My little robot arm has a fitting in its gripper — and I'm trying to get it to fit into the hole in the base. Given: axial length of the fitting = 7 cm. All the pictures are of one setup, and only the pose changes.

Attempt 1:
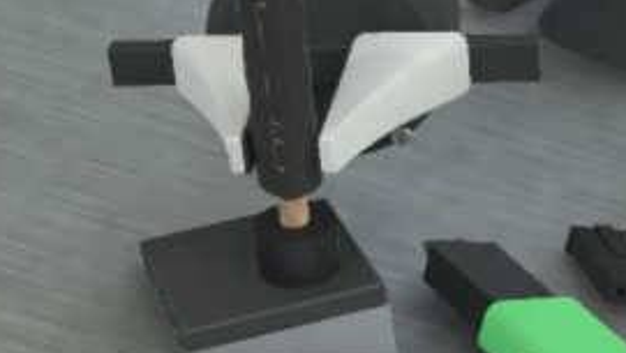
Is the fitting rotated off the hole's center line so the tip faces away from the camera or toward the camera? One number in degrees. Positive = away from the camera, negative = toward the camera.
0.0

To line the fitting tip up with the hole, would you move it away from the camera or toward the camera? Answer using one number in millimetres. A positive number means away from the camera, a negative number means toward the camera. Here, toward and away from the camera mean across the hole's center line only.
0.0
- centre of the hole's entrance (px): (294, 221)
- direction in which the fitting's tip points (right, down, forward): [0.11, 0.84, 0.53]

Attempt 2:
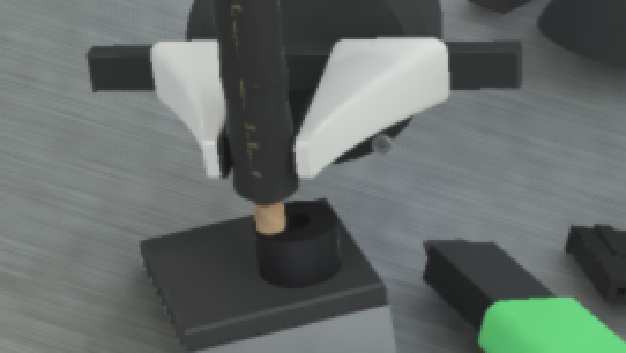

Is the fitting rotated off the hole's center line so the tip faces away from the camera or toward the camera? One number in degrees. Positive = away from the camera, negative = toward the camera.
-1.3

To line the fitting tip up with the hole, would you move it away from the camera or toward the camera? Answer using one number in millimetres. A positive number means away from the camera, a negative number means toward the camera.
3.1
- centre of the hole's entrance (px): (294, 221)
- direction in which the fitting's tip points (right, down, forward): [0.11, 0.85, 0.51]

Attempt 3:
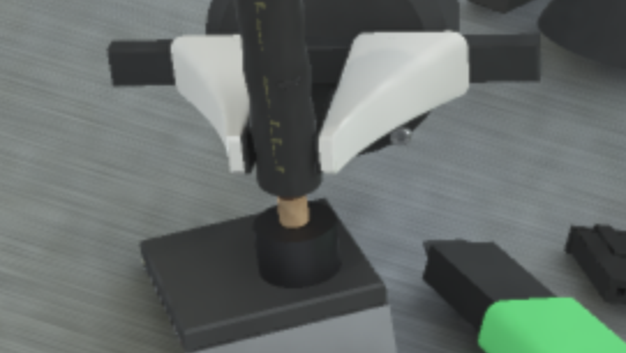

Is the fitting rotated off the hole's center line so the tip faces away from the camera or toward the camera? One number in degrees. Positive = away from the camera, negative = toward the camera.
-0.1

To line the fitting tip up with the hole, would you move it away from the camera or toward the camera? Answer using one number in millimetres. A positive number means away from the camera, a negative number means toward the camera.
0.0
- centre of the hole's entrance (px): (294, 221)
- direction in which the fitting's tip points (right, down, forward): [0.12, 0.84, 0.53]
